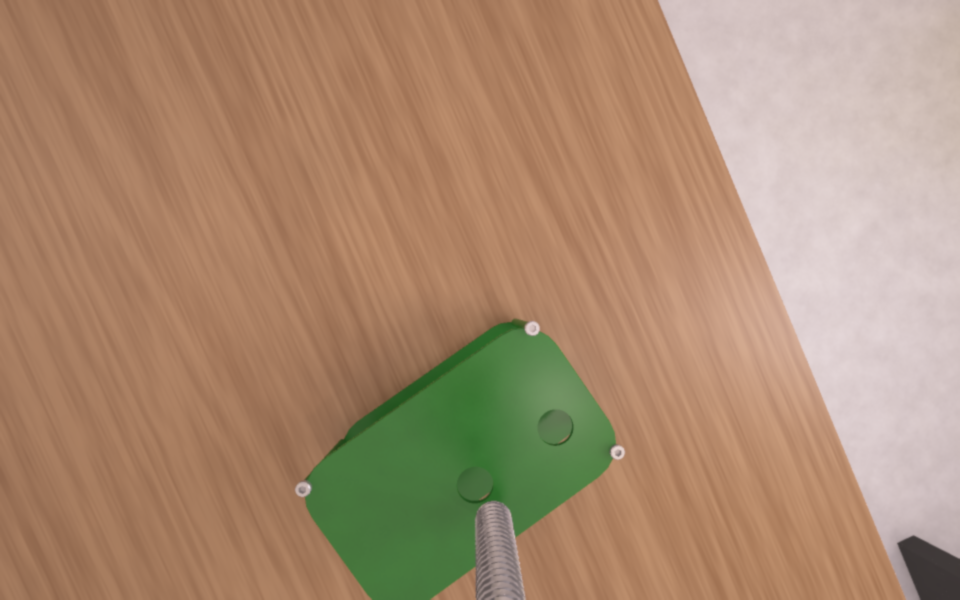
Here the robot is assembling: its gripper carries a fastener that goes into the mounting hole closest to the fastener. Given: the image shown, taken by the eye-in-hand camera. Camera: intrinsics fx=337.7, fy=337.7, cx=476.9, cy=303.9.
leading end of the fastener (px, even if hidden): (493, 518)
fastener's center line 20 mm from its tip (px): (496, 552)
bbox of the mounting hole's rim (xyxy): [456, 466, 493, 503]
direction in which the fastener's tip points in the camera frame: [-0.01, 0.00, 1.00]
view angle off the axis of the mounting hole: 28 degrees
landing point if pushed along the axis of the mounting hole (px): (491, 505)
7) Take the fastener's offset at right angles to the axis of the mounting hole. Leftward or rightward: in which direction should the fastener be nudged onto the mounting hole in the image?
Leftward
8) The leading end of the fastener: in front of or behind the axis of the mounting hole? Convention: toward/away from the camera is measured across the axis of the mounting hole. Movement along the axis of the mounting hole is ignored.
behind
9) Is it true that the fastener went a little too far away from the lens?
Yes
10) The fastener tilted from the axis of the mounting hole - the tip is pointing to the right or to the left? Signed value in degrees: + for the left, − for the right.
-2
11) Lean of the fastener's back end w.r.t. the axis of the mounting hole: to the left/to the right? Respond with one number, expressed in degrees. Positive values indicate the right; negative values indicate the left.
-2
